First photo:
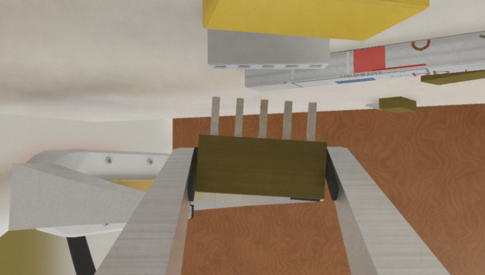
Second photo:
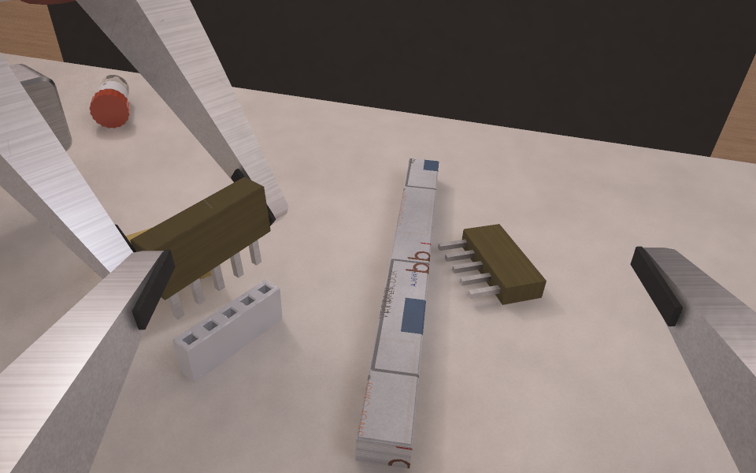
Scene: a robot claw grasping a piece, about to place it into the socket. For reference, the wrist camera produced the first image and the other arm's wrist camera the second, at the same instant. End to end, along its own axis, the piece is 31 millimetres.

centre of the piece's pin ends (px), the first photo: (264, 99)
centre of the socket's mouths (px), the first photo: (268, 66)
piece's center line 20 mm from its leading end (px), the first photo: (261, 160)
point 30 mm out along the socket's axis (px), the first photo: (268, 156)
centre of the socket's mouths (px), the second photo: (229, 311)
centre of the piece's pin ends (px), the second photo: (220, 287)
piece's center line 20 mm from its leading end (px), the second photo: (208, 240)
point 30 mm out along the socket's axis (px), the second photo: (218, 240)
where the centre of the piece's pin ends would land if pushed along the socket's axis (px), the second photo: (224, 312)
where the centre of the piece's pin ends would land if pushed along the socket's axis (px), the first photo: (264, 66)
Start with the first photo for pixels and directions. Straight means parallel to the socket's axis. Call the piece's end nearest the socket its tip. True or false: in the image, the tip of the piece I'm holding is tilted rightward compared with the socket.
True
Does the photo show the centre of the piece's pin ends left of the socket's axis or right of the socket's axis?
left
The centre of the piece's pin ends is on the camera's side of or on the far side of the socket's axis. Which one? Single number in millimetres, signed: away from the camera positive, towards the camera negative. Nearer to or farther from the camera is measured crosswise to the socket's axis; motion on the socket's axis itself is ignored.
-1.1
